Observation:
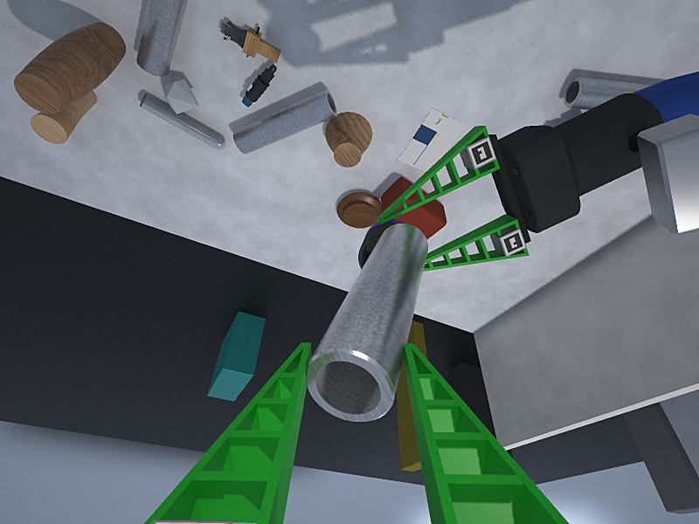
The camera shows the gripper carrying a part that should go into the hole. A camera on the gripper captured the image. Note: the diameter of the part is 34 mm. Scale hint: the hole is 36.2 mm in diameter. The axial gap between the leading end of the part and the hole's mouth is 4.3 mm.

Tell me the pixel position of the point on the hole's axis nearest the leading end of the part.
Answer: (385, 262)
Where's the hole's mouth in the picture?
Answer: (386, 259)
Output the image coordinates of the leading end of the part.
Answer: (403, 246)
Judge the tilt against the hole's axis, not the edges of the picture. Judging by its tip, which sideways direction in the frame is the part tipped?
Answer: Right
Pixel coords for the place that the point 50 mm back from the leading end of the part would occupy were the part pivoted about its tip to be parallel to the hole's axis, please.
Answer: (397, 281)
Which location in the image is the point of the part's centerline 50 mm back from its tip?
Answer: (390, 279)
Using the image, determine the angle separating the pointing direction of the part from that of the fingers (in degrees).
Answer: 15°
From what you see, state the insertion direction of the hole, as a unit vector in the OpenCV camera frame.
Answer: [0.20, -0.43, 0.88]
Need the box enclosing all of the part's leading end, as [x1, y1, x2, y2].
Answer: [378, 223, 428, 269]
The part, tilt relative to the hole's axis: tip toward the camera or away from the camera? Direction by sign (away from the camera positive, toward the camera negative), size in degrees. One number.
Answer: 0
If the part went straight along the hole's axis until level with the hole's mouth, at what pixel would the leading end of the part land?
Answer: (403, 244)
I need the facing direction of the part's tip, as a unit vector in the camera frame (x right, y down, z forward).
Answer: [0.27, -0.41, 0.87]
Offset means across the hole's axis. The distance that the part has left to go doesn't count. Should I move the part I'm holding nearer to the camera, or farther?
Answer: I should move it farther.
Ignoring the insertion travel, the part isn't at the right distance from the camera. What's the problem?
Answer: It's too close to the camera.
